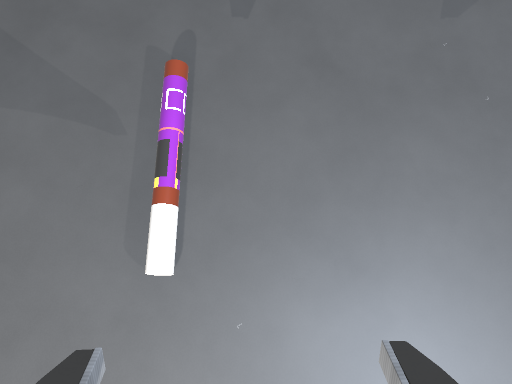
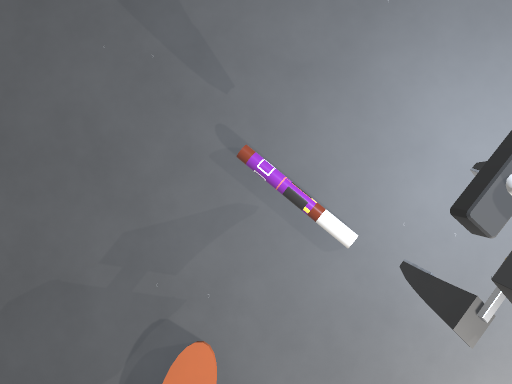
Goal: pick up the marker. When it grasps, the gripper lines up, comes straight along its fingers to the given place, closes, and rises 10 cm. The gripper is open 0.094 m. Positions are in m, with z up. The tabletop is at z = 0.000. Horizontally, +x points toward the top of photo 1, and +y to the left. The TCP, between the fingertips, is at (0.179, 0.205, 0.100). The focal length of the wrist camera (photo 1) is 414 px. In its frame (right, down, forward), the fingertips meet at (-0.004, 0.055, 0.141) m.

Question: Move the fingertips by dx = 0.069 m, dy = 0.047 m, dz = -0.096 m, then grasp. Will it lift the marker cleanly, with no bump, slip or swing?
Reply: Yes
